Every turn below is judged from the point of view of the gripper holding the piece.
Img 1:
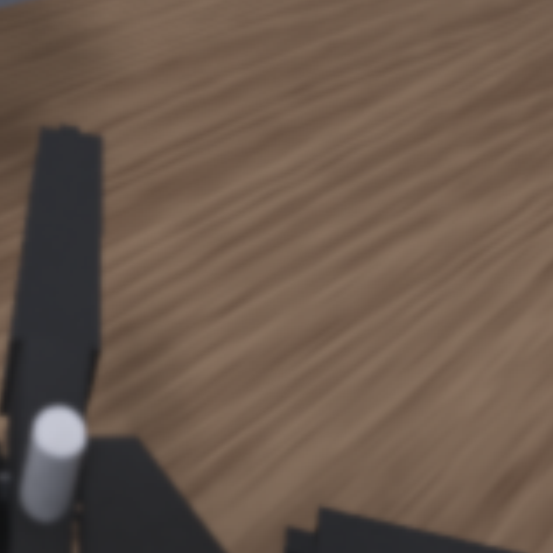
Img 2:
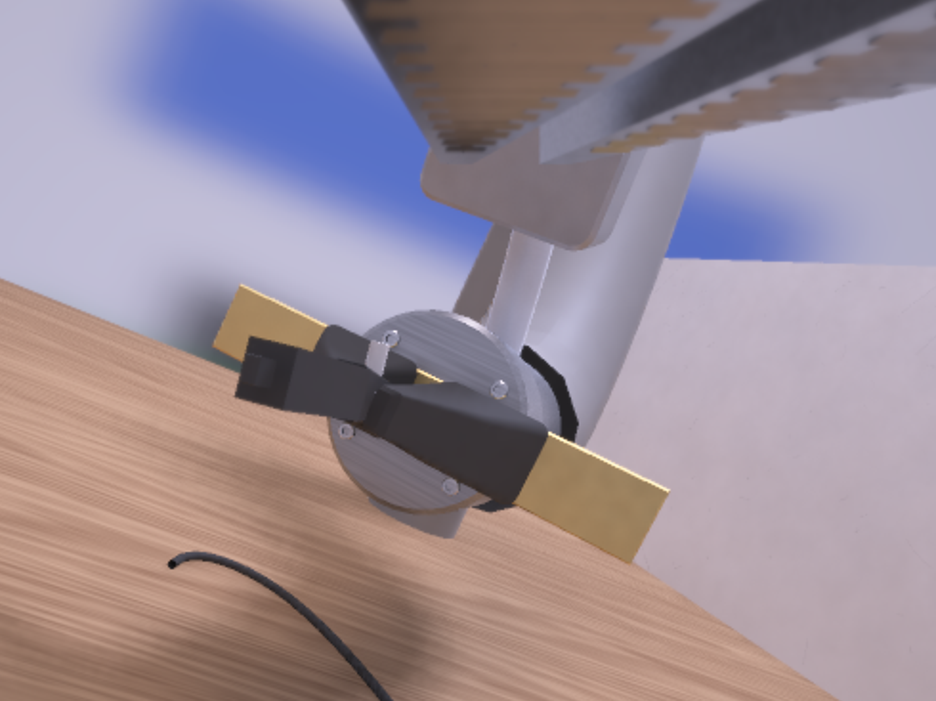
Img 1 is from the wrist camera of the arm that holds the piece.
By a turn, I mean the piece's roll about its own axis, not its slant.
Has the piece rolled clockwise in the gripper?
yes
